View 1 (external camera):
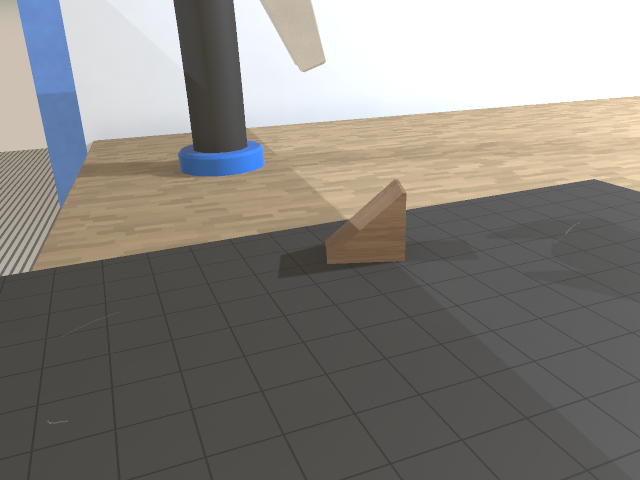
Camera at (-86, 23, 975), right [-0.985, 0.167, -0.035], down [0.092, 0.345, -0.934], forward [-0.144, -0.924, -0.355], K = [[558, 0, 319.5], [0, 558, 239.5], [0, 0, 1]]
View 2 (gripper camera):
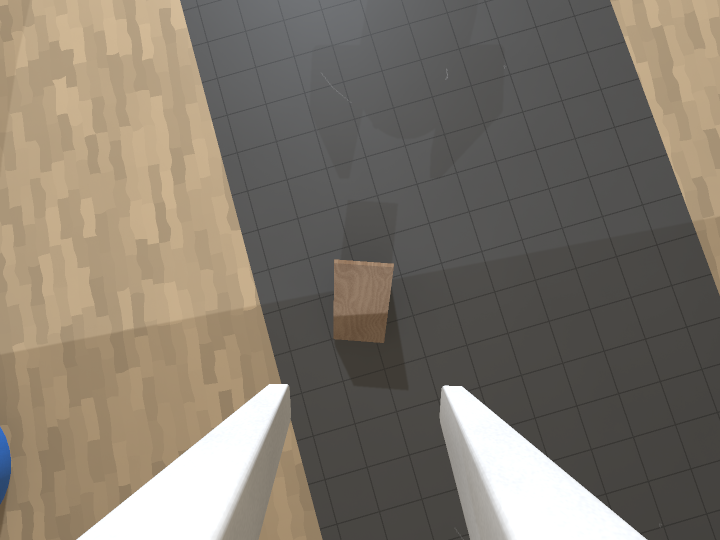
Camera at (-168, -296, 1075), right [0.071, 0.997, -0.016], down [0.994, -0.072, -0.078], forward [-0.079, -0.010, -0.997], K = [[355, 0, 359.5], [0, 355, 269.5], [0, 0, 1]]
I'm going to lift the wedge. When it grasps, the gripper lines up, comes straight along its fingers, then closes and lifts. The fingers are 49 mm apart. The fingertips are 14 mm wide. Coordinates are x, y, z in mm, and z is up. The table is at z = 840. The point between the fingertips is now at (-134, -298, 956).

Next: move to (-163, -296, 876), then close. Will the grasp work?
No.

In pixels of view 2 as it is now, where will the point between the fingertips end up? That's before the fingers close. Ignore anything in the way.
(364, 306)

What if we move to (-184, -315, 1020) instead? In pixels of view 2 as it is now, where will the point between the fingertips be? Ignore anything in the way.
(238, 205)

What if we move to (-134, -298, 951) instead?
(365, 397)

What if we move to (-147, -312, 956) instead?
(319, 365)

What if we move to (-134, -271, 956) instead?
(449, 395)

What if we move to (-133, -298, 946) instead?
(365, 396)

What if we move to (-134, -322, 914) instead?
(313, 377)

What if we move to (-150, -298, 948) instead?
(362, 350)

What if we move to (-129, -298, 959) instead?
(366, 420)
